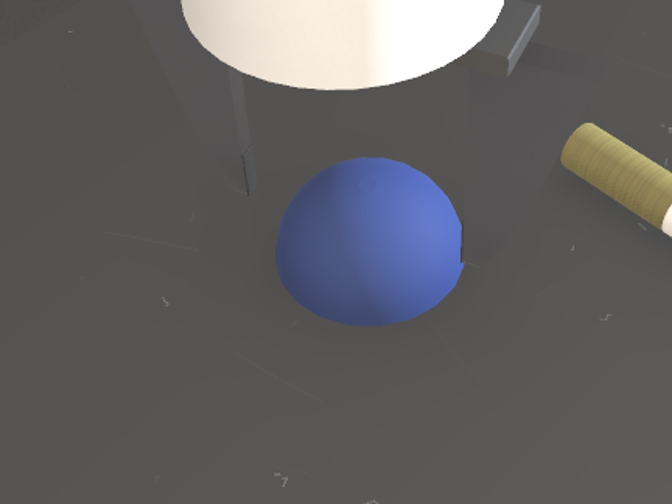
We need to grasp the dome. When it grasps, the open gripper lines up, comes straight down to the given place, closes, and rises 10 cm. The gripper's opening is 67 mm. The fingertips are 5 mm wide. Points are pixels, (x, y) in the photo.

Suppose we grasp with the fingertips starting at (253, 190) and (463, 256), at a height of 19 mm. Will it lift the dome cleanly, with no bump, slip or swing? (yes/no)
no
